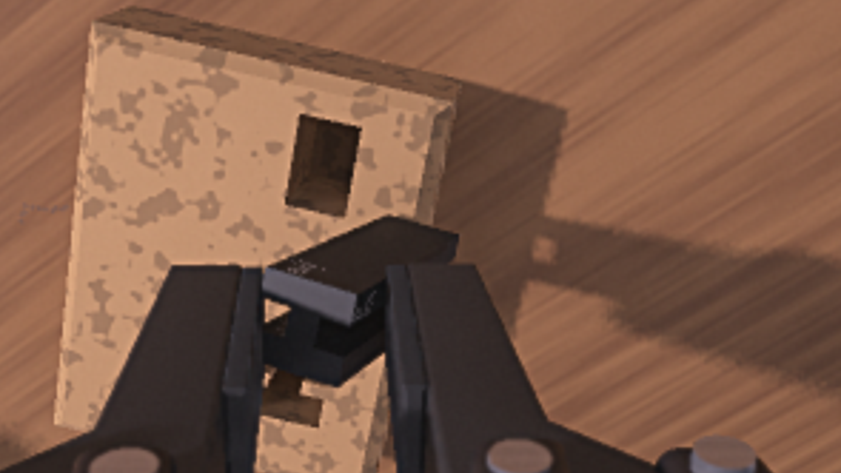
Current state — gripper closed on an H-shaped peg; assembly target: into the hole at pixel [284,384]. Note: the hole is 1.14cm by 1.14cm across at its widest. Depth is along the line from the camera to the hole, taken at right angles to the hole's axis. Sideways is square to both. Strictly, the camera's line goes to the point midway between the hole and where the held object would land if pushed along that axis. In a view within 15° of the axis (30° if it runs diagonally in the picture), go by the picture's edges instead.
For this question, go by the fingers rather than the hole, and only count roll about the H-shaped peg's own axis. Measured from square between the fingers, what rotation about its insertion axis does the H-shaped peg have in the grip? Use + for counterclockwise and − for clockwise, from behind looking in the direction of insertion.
-12°

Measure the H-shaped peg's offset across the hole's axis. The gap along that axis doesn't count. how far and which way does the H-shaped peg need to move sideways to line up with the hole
9 mm left

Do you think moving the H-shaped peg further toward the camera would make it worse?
Yes

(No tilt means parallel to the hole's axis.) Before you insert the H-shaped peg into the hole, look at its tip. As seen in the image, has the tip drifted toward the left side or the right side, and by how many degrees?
The right side, 15 degrees

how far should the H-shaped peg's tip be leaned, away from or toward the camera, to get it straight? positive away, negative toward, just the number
-3°
